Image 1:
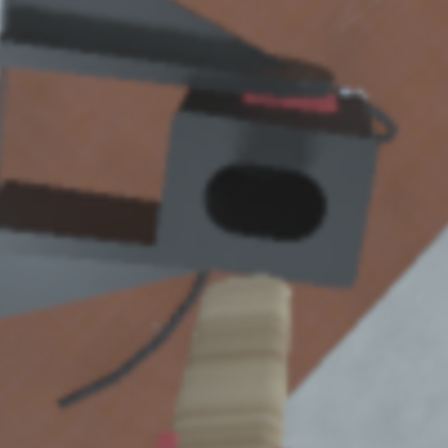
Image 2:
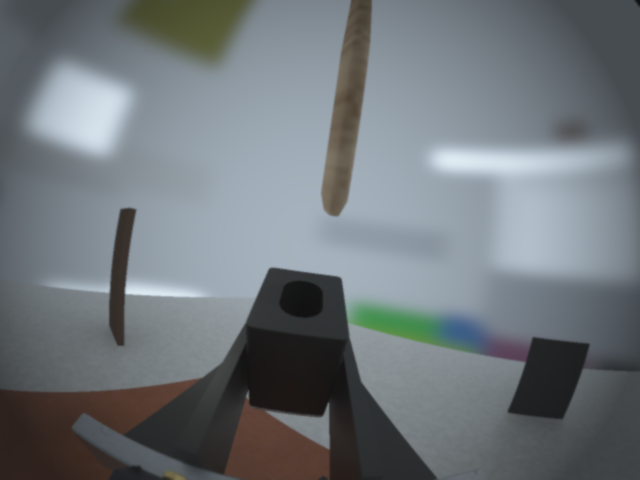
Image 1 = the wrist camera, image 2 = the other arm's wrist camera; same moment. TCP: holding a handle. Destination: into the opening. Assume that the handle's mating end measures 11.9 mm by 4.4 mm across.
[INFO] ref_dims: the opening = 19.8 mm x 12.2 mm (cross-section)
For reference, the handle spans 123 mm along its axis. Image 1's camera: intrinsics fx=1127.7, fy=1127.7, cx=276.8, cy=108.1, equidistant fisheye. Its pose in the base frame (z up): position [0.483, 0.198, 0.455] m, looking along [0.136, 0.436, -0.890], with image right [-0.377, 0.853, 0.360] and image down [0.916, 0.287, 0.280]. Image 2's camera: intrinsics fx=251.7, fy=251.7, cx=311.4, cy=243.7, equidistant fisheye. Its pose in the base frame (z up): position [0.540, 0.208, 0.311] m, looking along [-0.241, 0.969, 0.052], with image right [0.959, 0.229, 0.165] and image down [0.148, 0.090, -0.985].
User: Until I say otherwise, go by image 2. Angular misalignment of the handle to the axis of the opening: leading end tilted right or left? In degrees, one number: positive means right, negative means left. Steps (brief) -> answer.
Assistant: Leading end at [330, 212]
50 mm back along its center line: [357, 25]
If it were straight, that would be at [358, 24]
The difference has a component of 0.2 px left
At about 4.03 px/mm, that's 0.2 / 4.03 = 0.0 mm
Its rear end leans asin(0.0 / 50) = 0° that way
=> 0

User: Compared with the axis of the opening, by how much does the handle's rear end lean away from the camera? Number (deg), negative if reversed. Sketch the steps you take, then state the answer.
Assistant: If it were straight, the handle would be seen about 77° from end-on
It's seen about 78° from end-on
Its rear end leans 78 - 77 = 1° away from the camera, so its leading end points towards the camera
=> 1

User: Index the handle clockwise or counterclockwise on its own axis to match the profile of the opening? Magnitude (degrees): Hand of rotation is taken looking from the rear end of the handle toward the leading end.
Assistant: Clockwise, 14°

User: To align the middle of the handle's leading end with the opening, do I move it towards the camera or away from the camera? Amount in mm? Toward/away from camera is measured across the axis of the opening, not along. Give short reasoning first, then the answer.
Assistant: Image 2: leading end at [330, 212], opening at [302, 297]
Image 1: leading end at [247, 285], opening at [265, 203]
Let g be the gap along the axis, d the offset away from image 2's camera, and s the offset to the right in image 2
s ≈ 4.2 mm
In image 2 it looks 21.5 mm out along the axis: 0.84 g + 0.54 d - 0.02 s = 21.5
In image 1 it looks -0.8 mm across the axis (right is positive): 1.0 d - 0.04 s = -0.8
Solving: g = 26.1 mm, d = -0.6 mm
=> Away, 0.6 mm

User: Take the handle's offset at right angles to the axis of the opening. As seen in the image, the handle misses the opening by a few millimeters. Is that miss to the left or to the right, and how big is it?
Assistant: To the right, 4.2 mm

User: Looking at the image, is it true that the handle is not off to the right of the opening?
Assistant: No
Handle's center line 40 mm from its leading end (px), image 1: [228, 422]
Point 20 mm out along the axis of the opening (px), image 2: [311, 231]
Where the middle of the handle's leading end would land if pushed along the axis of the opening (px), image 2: [316, 300]
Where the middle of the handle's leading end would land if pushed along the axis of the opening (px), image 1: [256, 227]
